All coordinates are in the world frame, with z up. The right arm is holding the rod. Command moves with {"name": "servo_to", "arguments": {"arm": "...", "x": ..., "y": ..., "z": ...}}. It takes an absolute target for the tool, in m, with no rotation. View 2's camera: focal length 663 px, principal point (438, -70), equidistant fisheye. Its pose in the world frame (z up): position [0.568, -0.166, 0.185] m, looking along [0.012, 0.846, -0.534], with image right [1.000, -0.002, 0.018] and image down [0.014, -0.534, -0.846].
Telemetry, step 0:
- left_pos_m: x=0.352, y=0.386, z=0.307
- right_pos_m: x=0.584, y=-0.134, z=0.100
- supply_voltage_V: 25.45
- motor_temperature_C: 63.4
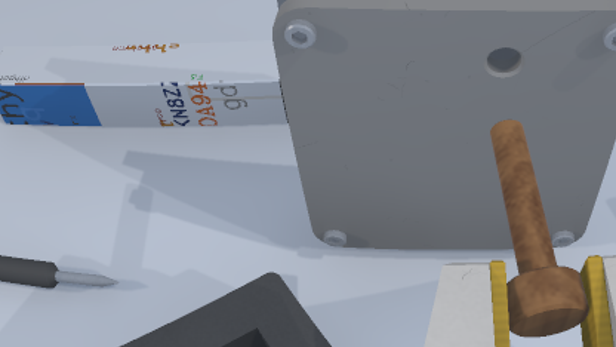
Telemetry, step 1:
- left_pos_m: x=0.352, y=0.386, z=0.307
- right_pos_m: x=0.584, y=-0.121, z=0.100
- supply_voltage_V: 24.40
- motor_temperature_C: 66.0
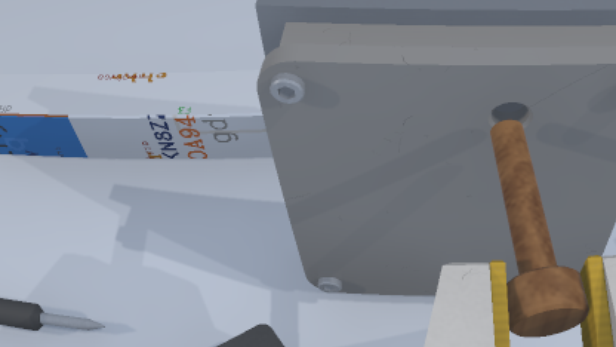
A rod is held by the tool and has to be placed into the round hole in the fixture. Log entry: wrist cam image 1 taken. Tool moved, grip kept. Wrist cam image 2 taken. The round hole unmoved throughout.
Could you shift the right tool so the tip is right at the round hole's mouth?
{"name": "servo_to", "arguments": {"arm": "right", "x": 0.585, "y": -0.119, "z": 0.101}}
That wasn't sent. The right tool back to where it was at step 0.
{"name": "servo_to", "arguments": {"arm": "right", "x": 0.584, "y": -0.134, "z": 0.100}}
